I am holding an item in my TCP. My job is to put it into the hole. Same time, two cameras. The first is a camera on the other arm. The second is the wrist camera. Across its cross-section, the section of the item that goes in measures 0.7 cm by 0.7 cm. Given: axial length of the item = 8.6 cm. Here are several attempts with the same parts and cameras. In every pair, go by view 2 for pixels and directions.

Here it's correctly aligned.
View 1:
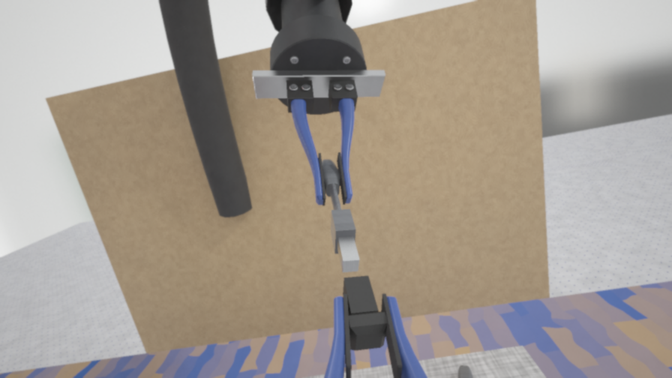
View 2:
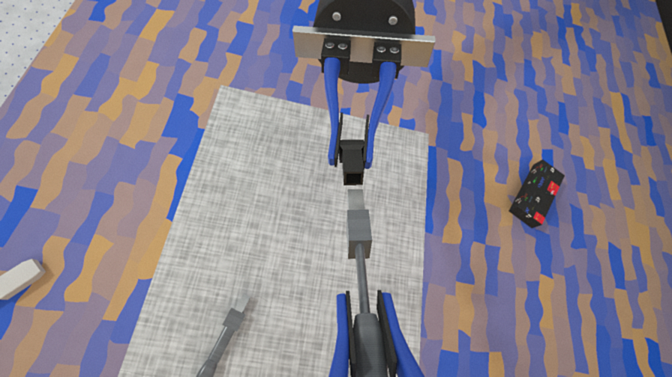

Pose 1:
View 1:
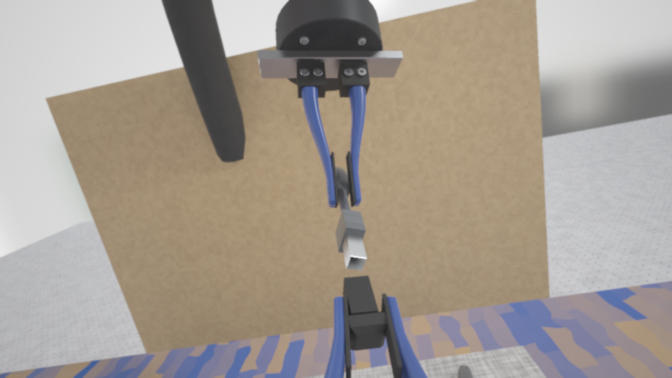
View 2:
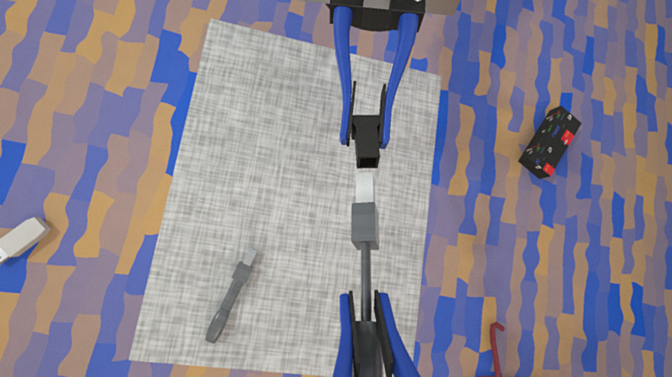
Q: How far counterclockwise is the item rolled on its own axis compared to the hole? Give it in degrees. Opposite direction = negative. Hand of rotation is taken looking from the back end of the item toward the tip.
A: +13
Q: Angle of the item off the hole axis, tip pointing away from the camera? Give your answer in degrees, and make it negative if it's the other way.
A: -5
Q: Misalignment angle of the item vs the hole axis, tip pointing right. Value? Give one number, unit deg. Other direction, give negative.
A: +4
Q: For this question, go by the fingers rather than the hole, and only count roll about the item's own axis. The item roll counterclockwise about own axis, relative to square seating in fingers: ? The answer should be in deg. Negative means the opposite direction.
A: +13
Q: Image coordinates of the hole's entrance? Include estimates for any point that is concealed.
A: (368, 162)

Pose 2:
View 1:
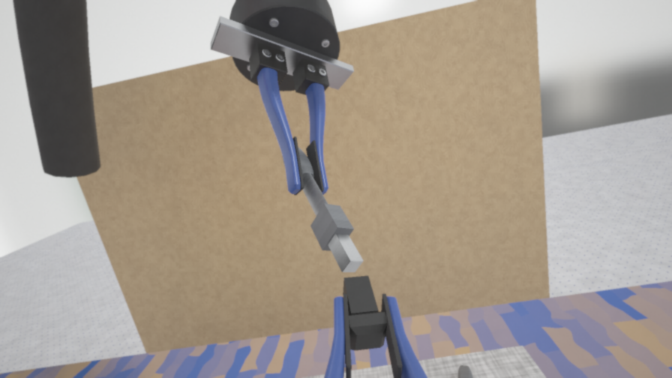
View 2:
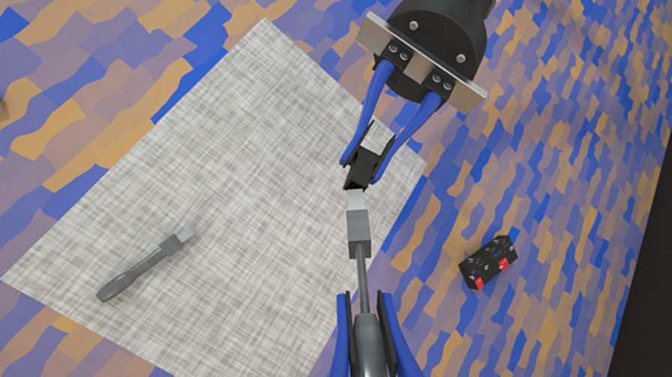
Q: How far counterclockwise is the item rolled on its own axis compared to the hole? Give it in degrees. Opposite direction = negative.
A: +27
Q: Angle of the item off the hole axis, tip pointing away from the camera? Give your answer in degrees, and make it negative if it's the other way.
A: +4
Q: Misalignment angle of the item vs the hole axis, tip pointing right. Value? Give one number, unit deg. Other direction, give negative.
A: -17
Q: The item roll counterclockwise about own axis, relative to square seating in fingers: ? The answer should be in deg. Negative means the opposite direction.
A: +4
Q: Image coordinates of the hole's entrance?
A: (355, 188)

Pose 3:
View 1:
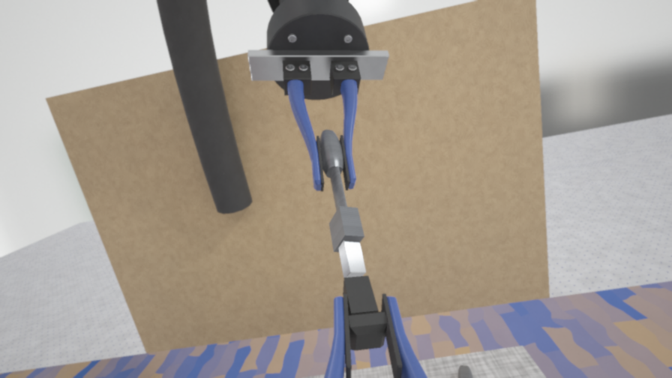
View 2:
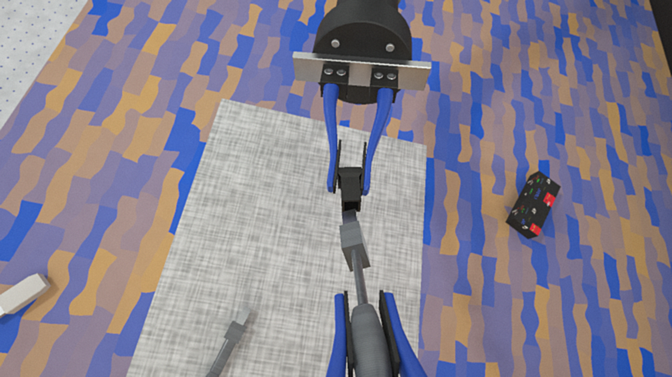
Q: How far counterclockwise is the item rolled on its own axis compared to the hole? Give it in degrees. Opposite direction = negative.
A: +16
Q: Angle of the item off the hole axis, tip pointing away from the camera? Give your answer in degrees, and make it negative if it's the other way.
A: +17
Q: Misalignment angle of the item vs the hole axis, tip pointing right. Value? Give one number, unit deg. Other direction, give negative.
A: -3
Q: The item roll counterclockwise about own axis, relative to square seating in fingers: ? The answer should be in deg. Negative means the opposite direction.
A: +16
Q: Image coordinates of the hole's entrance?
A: (351, 206)

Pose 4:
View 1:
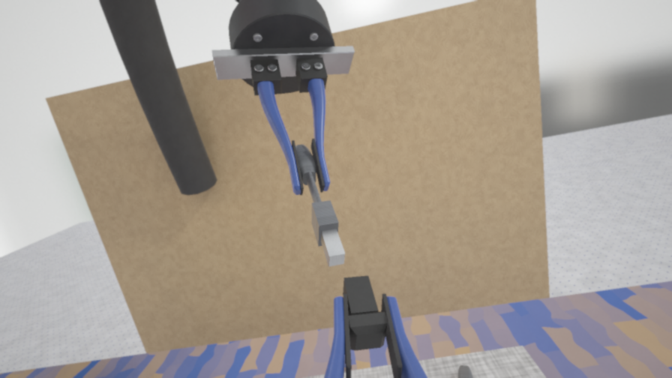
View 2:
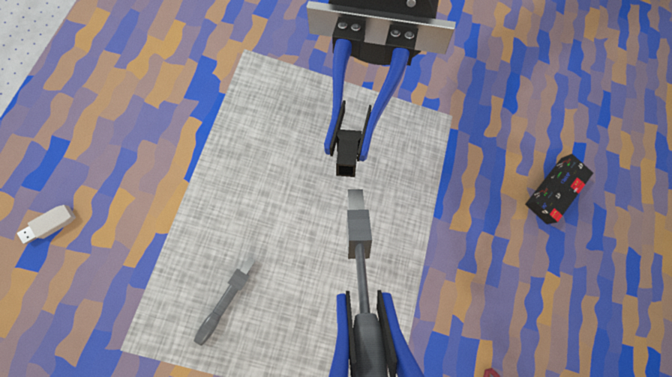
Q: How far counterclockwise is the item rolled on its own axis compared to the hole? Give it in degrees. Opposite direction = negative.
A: 0
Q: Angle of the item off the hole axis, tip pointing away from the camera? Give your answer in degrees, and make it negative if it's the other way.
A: +7
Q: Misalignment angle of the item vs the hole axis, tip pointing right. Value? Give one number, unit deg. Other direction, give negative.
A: -7
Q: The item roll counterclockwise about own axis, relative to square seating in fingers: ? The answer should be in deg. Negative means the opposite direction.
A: 0
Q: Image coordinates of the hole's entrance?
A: (345, 170)
